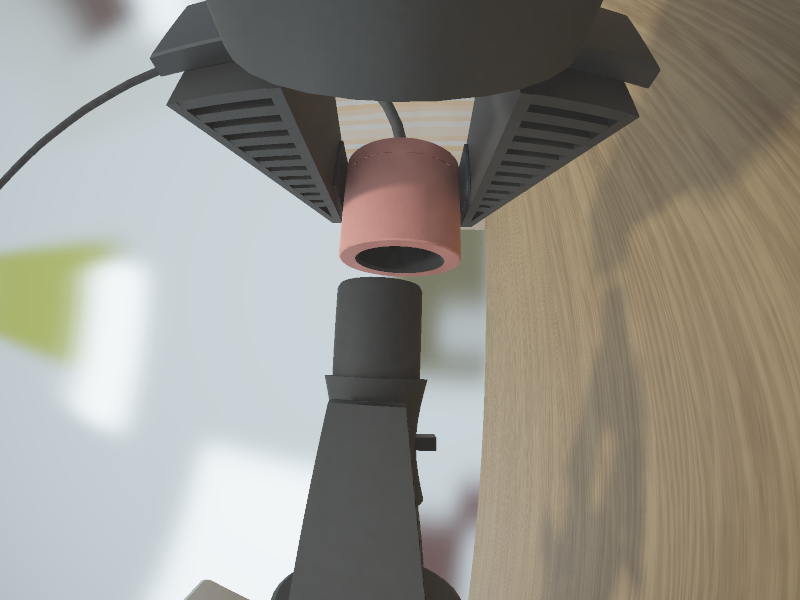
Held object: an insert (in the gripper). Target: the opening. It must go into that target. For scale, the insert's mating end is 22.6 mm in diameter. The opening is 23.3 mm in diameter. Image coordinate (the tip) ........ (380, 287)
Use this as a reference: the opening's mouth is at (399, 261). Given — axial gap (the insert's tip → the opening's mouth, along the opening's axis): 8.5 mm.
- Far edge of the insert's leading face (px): (380, 295)
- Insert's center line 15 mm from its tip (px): (377, 343)
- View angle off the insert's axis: 76.8°
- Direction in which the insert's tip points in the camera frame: [0.03, -0.98, 0.21]
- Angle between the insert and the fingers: 7.3°
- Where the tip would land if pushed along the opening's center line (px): (381, 257)
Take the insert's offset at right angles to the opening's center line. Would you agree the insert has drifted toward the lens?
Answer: Yes
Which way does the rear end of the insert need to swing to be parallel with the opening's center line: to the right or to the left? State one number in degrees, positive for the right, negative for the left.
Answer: 0.0
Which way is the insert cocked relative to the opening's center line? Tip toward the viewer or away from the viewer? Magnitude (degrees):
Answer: 0.0°
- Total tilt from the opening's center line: 0.0°
